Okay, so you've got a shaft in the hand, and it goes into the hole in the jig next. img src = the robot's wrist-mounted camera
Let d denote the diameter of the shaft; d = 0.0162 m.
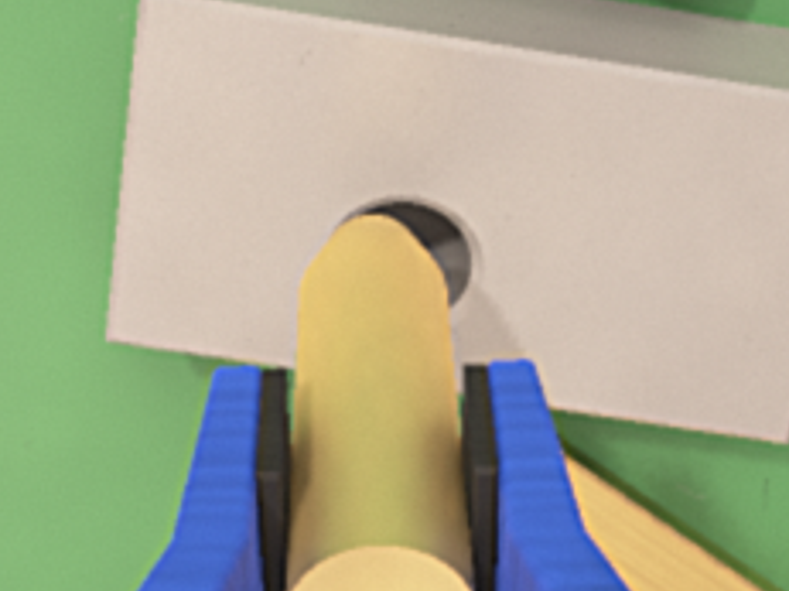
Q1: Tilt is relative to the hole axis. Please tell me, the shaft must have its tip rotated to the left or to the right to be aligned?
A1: To the right.
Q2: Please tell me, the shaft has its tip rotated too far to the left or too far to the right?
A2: Too far to the left.
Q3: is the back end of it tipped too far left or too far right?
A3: right
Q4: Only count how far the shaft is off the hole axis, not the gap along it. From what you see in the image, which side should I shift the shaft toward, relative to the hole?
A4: The right
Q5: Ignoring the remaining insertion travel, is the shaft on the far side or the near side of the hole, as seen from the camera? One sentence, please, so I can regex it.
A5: It is on the near side.
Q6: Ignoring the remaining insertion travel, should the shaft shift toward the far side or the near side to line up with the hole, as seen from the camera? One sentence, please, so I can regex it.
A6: It should shift toward the far side.
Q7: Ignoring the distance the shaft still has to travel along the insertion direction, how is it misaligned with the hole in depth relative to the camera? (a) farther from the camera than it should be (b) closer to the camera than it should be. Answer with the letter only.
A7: b
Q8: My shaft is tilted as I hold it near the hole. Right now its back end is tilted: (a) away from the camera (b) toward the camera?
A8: a
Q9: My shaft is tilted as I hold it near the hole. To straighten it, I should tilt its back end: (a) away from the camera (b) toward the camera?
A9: b
